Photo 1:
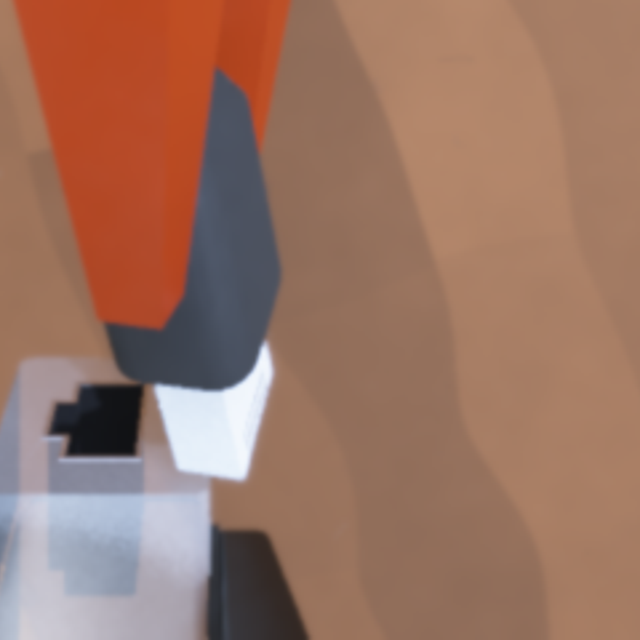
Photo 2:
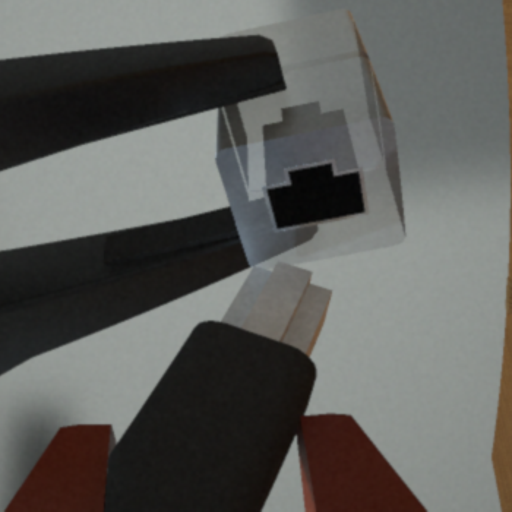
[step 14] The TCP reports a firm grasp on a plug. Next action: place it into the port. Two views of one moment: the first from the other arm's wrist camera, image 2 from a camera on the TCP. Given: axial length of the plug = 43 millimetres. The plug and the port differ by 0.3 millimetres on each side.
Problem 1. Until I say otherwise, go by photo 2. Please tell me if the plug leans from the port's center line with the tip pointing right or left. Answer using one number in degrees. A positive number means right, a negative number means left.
21
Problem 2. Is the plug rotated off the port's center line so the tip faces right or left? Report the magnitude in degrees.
Right, 21 deg
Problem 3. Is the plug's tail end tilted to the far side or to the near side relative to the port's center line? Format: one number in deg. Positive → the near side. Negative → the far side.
9
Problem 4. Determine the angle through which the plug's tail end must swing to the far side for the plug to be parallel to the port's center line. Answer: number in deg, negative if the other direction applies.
9
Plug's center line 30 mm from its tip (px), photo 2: (203, 459)
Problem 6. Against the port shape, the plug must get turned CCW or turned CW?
CCW
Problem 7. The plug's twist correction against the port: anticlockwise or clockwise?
The twist correction is anticlockwise.
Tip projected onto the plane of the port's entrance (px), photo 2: (288, 273)
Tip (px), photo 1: (227, 420)
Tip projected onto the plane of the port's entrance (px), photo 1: (226, 458)
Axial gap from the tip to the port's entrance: 4 mm
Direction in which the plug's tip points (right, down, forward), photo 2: [0.43, -0.45, 0.78]
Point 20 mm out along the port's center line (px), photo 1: (107, 239)
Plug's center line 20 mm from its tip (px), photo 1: (192, 277)
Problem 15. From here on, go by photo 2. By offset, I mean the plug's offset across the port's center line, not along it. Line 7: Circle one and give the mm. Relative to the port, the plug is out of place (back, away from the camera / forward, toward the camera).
Back, away from the camera, 13 mm
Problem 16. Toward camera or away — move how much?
13 mm toward the camera.
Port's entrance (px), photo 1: (106, 419)
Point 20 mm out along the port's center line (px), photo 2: (333, 317)
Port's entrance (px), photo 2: (317, 201)
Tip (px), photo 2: (290, 293)
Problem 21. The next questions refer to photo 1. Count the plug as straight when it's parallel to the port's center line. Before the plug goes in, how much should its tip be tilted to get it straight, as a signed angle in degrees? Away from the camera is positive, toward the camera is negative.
-20°
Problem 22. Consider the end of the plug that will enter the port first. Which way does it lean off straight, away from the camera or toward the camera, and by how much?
Away from the camera, 20°
